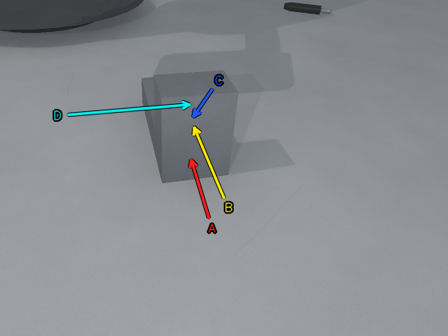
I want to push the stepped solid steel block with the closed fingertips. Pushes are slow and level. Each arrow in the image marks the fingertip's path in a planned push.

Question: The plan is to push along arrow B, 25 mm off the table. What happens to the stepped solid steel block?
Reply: It slides along with almost no turn.

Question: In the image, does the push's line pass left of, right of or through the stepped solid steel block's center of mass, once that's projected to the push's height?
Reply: Through it

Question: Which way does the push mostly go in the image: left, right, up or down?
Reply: up
